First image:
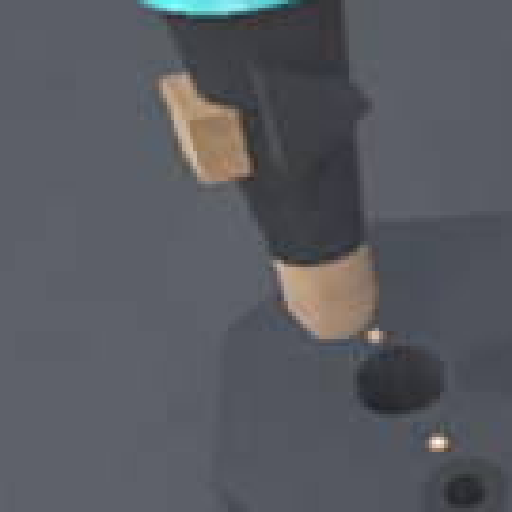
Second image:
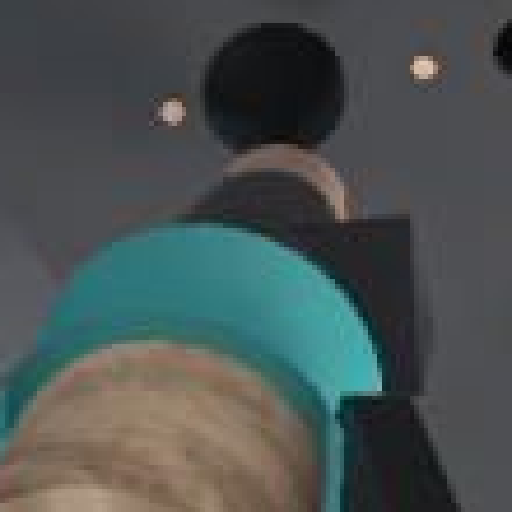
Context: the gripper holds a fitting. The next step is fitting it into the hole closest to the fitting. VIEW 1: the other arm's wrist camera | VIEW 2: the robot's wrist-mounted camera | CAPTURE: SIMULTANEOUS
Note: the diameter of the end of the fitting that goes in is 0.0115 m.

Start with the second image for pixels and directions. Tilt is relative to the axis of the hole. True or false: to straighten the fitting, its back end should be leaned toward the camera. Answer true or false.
false
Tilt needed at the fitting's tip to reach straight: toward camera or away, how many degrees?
Toward, 6°
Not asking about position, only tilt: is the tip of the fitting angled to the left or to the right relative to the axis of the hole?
Right
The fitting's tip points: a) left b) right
b
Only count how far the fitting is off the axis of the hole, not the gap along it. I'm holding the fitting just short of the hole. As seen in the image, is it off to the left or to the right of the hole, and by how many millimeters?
To the left, 1.9 mm
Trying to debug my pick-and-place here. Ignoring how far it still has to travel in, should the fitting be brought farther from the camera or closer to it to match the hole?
Closer
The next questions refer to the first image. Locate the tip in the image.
(339, 322)
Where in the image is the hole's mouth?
(400, 380)
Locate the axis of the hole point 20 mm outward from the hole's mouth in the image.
(369, 271)
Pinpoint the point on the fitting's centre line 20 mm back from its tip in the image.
(301, 181)
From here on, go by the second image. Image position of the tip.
(285, 197)
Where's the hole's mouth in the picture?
(274, 92)
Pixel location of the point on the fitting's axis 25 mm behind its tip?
(245, 293)
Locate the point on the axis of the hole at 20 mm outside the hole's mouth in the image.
(298, 164)
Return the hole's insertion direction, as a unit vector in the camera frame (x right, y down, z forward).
[-0.02, -0.37, 0.93]
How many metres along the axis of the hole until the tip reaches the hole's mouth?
0.0127 m
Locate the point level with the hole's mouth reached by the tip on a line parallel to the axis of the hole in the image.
(271, 151)
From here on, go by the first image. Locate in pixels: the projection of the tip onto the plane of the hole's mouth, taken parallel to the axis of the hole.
(360, 388)
